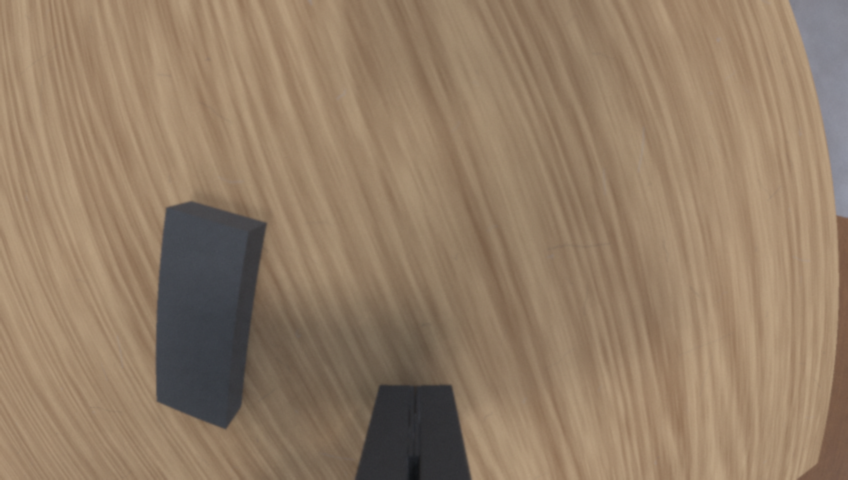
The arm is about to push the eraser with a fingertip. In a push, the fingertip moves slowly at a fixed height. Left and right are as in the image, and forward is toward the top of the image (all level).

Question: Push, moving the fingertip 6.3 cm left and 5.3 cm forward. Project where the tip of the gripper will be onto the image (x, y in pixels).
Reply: (180, 231)

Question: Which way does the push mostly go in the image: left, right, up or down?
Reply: left

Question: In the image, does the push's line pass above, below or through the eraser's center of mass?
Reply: Above it

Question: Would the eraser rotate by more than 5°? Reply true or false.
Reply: true

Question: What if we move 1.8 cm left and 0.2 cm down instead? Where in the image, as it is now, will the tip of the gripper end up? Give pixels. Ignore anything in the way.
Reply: (352, 411)
